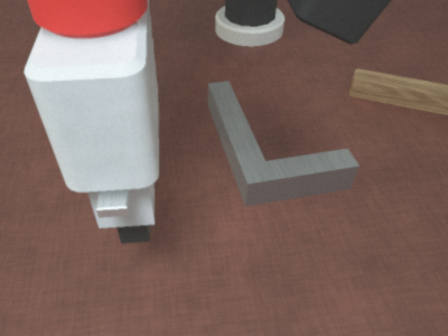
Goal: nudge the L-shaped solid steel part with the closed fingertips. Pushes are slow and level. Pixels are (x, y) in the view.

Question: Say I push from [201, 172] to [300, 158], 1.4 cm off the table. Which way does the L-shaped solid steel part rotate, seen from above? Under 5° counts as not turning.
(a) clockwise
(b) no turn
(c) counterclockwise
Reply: c
